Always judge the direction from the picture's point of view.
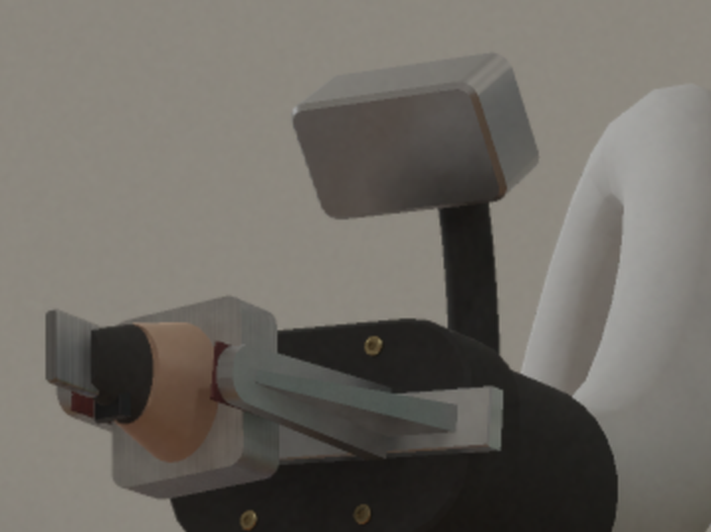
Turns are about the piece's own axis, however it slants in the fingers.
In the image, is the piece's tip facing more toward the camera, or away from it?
toward

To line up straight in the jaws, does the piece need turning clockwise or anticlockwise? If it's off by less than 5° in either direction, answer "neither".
clockwise

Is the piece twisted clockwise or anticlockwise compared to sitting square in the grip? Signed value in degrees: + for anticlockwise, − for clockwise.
7.0
